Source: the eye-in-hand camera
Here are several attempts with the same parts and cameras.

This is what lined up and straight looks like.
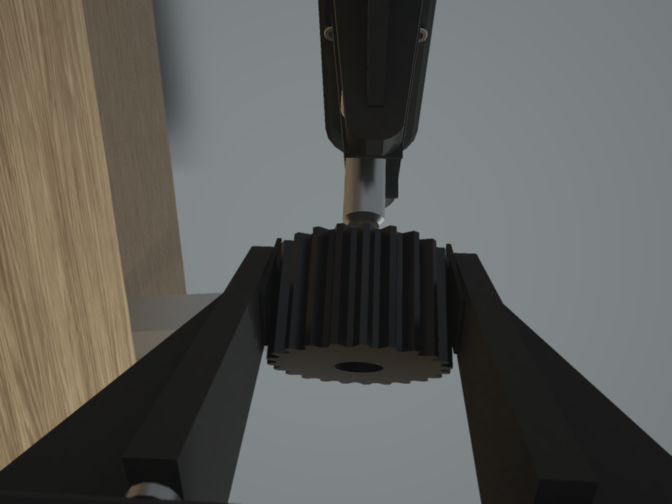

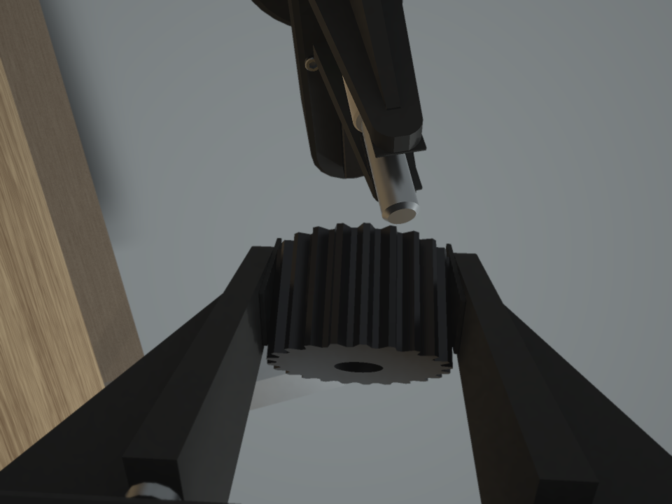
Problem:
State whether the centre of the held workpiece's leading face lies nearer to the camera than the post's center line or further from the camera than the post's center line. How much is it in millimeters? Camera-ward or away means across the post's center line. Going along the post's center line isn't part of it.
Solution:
9.3 mm nearer
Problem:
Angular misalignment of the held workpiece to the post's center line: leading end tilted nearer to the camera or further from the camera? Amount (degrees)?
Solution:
2° nearer
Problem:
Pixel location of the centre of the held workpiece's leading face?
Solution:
(362, 260)
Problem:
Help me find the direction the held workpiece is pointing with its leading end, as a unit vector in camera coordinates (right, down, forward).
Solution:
[0.05, -0.92, 0.40]

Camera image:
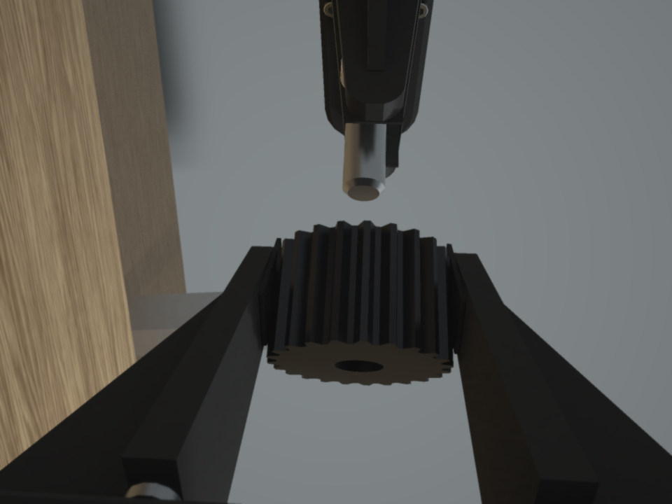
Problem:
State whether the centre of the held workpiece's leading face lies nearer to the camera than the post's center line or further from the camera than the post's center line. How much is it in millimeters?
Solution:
4.0 mm further
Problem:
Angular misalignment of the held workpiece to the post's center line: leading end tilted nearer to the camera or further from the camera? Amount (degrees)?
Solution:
1° further
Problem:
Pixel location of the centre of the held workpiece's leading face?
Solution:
(362, 260)
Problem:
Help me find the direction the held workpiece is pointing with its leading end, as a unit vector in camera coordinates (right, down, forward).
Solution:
[0.05, -0.91, 0.42]

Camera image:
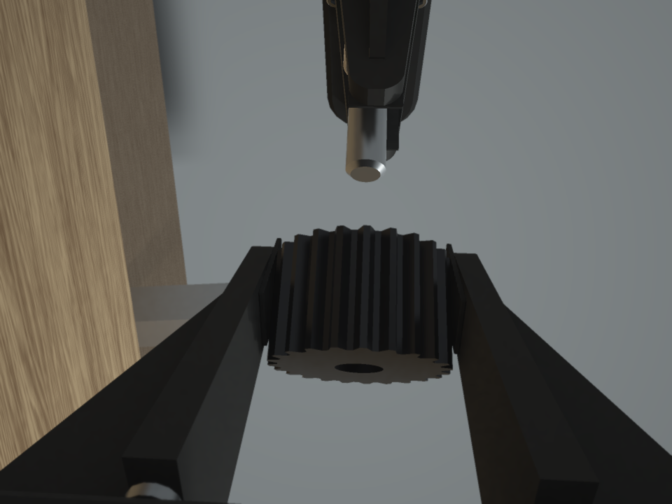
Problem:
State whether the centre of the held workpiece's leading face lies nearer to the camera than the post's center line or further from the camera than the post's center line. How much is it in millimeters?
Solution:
0.1 mm nearer
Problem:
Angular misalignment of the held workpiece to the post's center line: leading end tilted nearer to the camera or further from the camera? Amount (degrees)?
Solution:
0°
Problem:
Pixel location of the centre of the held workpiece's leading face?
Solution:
(362, 261)
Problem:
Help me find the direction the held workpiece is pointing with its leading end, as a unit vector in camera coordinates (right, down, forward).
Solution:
[0.05, -0.92, 0.38]

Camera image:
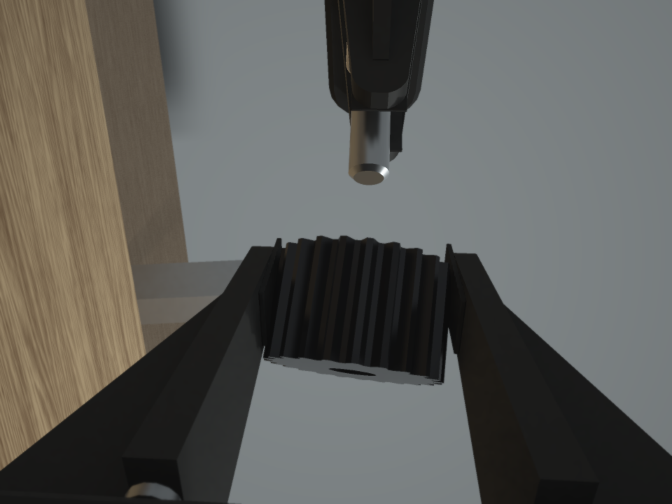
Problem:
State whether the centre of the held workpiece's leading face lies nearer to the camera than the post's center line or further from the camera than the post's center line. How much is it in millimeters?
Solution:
0.1 mm nearer
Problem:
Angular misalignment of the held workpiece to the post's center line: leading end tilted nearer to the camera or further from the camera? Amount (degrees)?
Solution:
4° nearer
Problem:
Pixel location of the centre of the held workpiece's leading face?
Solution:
(365, 264)
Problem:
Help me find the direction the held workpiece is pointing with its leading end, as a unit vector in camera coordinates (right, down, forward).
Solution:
[0.14, -0.95, 0.28]

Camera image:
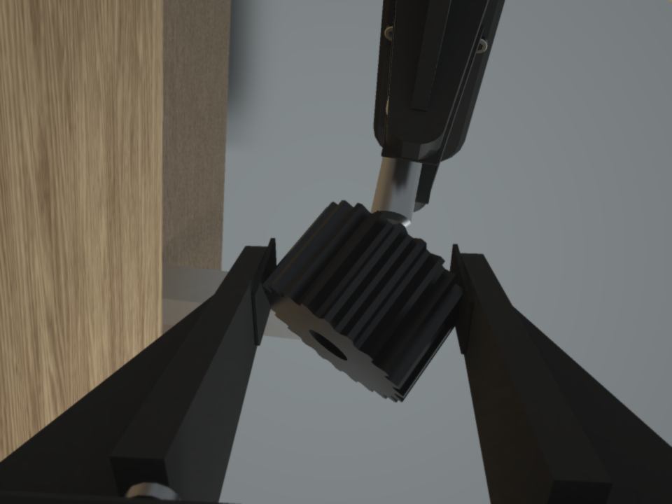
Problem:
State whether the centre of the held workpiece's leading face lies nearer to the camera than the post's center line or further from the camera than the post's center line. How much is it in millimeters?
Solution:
1.1 mm nearer
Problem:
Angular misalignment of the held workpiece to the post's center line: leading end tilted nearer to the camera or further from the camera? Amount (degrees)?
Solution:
1° nearer
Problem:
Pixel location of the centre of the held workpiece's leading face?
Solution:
(393, 260)
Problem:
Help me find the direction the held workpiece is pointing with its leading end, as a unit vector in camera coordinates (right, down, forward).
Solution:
[0.60, -0.74, 0.30]
